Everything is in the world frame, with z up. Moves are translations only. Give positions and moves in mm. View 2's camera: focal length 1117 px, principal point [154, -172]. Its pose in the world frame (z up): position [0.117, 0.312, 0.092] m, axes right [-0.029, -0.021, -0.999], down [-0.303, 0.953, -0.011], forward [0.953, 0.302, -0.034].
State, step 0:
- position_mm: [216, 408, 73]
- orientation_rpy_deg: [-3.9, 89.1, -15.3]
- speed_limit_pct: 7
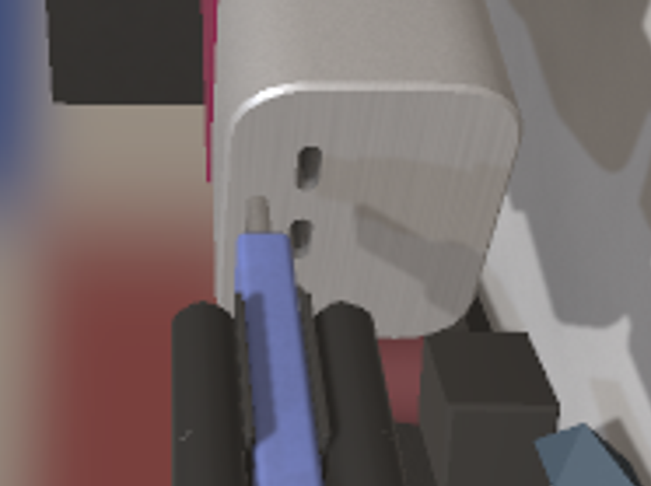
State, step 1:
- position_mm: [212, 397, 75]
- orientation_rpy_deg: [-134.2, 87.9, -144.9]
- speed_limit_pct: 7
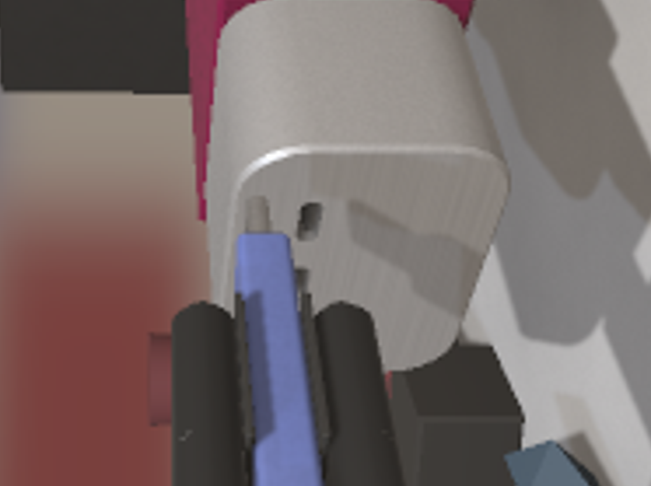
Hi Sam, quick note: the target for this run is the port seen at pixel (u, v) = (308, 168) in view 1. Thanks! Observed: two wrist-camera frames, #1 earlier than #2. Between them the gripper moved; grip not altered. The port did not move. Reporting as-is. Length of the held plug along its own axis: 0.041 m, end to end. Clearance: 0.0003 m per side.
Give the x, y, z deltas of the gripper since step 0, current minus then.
[-4, -11, 2]
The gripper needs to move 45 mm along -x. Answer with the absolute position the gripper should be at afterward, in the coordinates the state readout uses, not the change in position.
[167, 397, 75]
